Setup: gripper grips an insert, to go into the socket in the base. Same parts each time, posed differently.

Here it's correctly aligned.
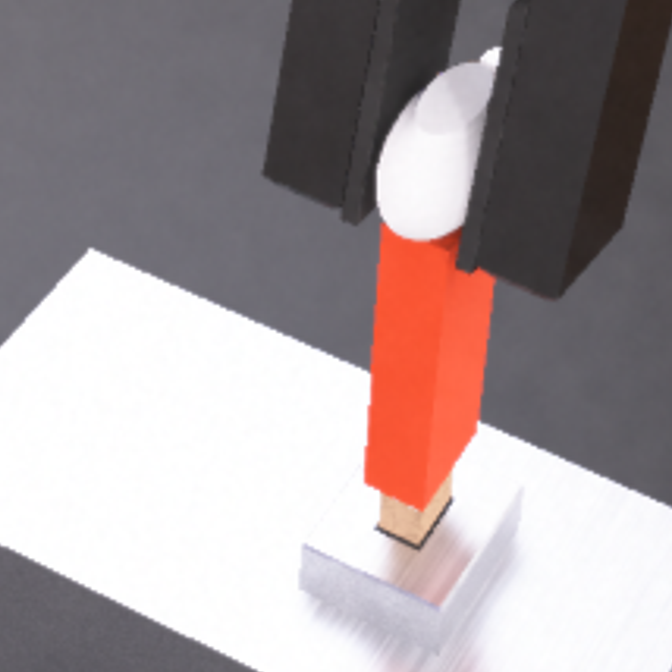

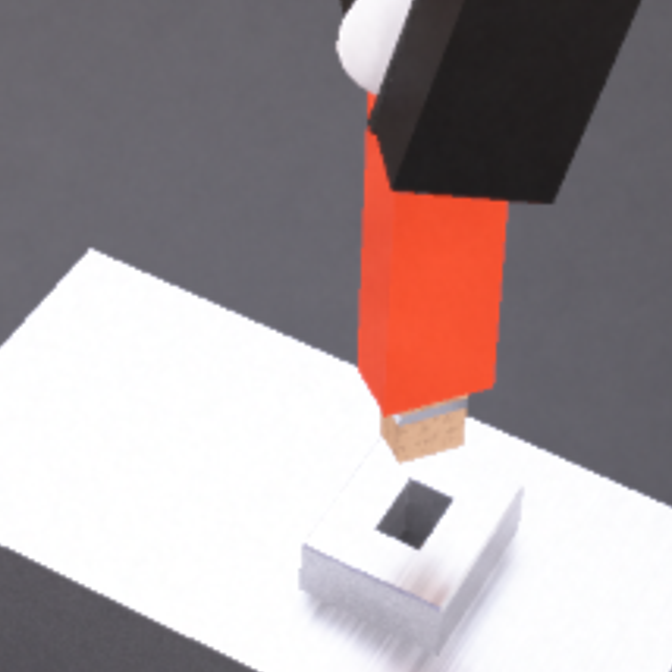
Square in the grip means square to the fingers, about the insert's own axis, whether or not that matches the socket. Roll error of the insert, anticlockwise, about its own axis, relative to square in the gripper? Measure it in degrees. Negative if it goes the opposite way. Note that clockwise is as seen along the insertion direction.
+12
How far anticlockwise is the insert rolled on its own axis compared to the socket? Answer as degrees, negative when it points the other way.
-39

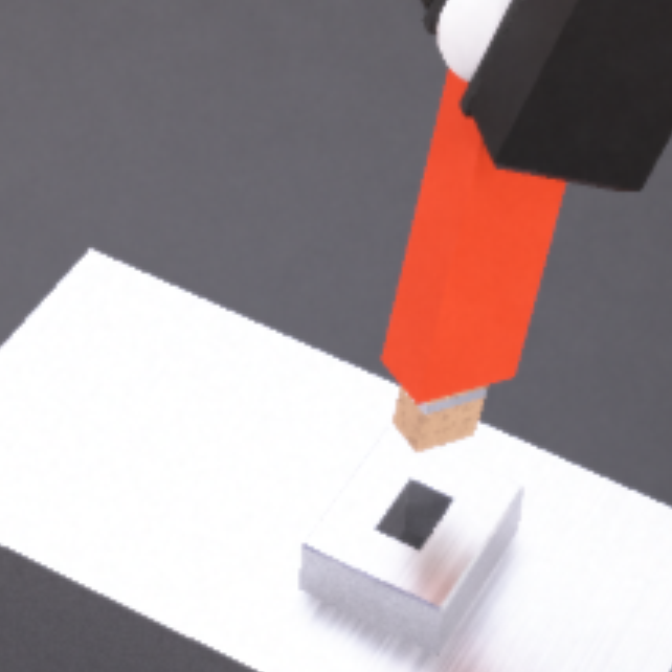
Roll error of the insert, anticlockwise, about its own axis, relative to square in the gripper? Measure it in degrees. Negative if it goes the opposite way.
+17
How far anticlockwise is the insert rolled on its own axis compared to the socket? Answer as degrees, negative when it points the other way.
-31
